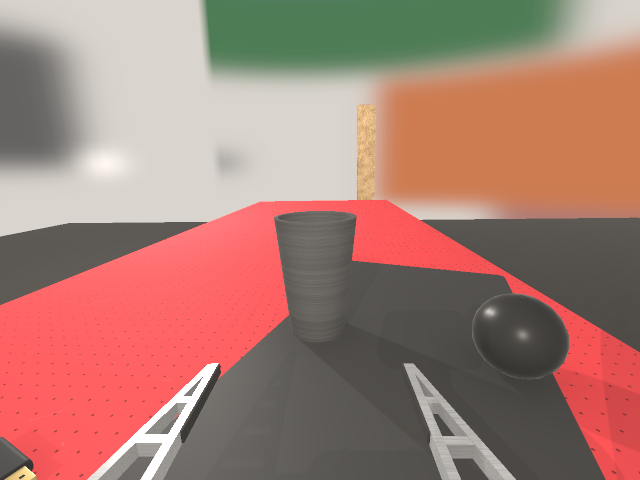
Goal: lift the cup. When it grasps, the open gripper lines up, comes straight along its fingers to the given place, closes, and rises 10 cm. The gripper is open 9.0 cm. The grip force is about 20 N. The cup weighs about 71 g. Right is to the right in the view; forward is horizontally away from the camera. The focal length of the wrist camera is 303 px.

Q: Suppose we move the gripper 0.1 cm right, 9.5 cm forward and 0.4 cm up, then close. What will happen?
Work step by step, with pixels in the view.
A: Open fingertips: (258, 289) and (370, 288)
Their height above the table: 5.7 cm
Way in: clear.
Between the pads: nothing. They close 0.9 cm short of it.
Answer: The fingers miss it, and close on air.
